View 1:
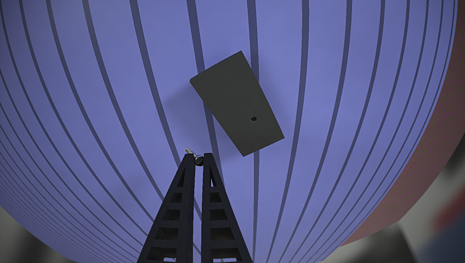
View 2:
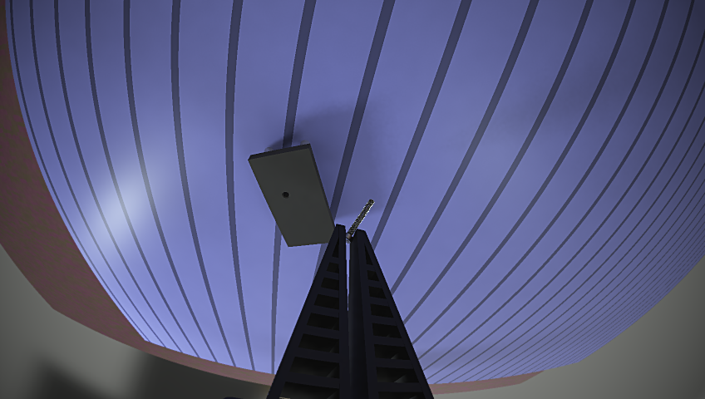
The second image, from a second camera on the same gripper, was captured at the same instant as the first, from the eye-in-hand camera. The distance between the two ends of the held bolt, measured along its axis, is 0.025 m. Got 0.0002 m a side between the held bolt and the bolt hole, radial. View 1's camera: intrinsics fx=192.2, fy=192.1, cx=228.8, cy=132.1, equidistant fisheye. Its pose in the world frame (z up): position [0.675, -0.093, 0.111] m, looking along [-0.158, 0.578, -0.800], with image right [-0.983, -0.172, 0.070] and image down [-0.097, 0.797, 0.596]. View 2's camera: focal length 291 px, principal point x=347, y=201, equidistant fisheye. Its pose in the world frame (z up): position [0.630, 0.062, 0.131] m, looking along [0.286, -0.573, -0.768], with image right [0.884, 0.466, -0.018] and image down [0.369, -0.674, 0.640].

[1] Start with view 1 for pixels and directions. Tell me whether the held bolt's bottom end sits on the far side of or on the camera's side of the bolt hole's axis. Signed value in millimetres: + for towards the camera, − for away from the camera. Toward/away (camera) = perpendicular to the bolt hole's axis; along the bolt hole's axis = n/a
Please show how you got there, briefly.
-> View 1: tip at x=187, y=149, bolt hole at x=253, y=119
View 2: tip at x=372, y=200, bolt hole at x=285, y=195
Let g be the gap along the axis, d the offset away from view 1's camera, and s the offset to the right in view 1
s ≈ -41.3 mm
In view 1 it looks 5.1 mm out along the axis: 0.57 g + 0.78 d + 0.26 s = 5.1
In view 2 it looks -8.9 mm out along the axis: 0.65 g - 0.76 d + 0.04 s = -8.9
Solving: g = 6.8 mm, d = 15.3 mm
Answer: -15.3

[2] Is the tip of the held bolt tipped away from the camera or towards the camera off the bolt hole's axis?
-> Away

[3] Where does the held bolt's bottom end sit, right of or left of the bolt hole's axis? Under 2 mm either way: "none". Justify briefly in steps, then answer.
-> Tip at x=187, y=149, bolt hole at x=253, y=119
Gap along the axis ≈ 6.8 mm
Pushed straight in, it lands at x=188, y=142
Its miss has a component of 67.4 px left
Scale that way ≈ 1.63 px/mm
Offset = 67.4 / 1.63 = 41.3 mm
Answer: Left

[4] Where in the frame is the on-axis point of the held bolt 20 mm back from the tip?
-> x=197, y=158

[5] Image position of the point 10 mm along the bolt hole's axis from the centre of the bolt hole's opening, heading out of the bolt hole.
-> x=257, y=129

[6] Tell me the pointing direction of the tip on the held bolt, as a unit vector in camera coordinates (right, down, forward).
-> [-0.46, -0.16, 0.87]

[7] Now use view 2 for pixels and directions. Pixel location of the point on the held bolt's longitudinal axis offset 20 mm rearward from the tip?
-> x=350, y=232

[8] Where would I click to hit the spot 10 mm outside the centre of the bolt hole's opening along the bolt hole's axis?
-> x=282, y=207

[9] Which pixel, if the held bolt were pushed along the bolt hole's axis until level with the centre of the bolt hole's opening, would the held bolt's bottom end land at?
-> x=371, y=192

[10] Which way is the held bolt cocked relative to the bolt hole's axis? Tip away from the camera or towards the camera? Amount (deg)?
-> Towards, 21°
